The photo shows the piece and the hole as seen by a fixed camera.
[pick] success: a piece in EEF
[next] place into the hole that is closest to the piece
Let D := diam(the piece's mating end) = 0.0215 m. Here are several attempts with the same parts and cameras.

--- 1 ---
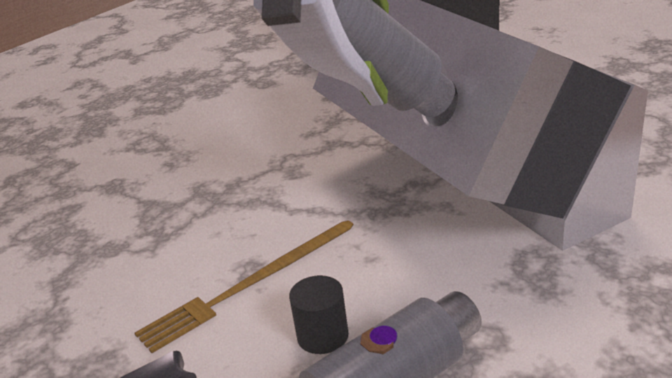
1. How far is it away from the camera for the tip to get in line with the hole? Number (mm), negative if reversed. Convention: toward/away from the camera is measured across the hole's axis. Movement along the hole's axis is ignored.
3.6
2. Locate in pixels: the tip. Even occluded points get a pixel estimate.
(438, 98)

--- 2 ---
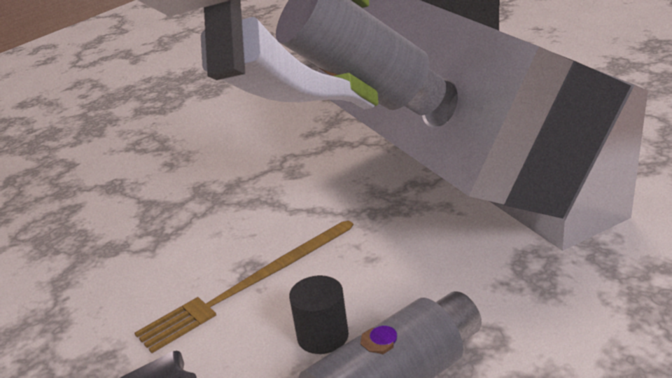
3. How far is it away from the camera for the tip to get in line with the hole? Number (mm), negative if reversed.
2.4
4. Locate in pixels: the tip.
(430, 96)

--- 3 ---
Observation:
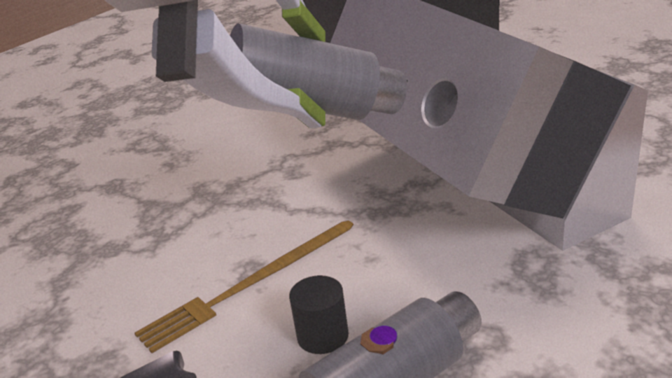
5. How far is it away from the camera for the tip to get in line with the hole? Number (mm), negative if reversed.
-2.4
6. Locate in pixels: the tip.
(396, 92)

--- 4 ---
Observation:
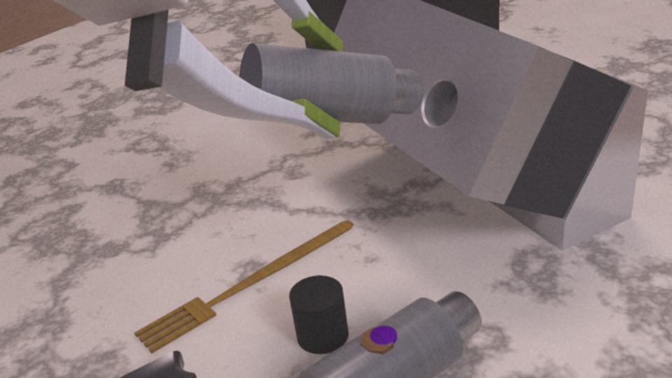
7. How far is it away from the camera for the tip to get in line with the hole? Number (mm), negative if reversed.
0.0
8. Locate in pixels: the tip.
(411, 92)

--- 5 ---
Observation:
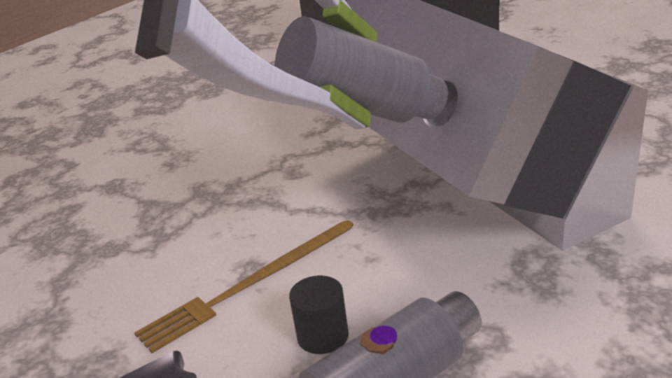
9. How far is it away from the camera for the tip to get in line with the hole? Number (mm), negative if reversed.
1.8
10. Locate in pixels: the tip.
(432, 98)

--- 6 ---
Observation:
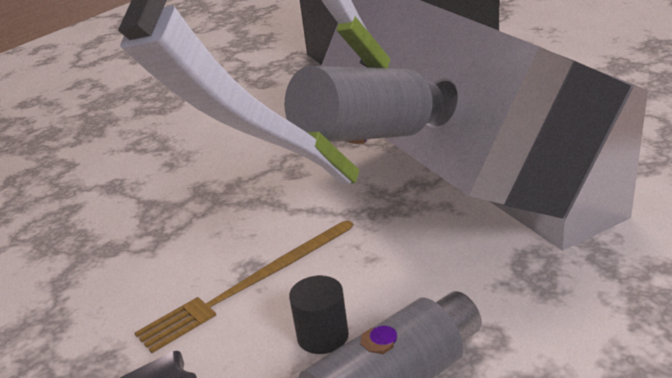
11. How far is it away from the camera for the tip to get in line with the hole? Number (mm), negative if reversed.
-3.5
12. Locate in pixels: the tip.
(426, 102)

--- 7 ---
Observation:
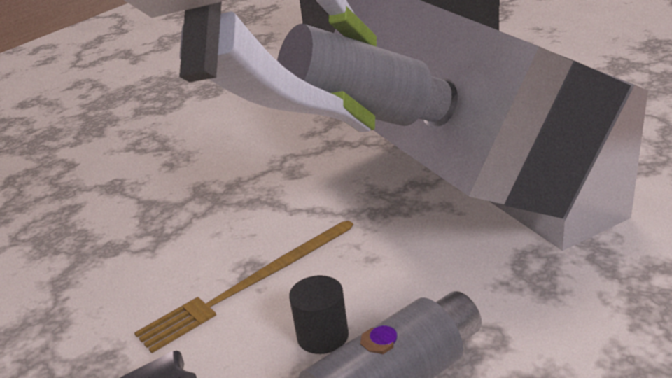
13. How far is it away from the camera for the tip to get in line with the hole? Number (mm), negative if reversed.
3.3
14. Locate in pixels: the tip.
(437, 101)

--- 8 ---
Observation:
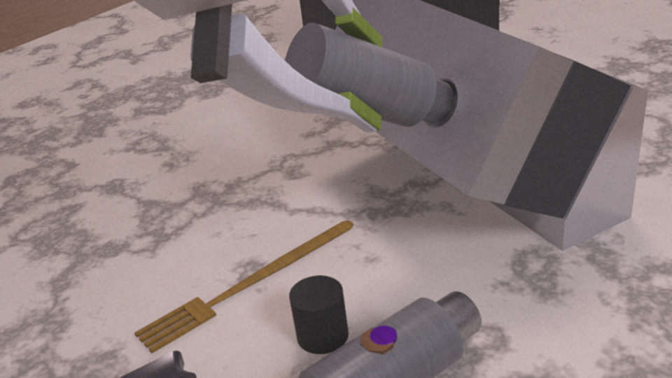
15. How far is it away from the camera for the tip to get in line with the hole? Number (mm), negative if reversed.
0.0
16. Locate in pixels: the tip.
(438, 102)
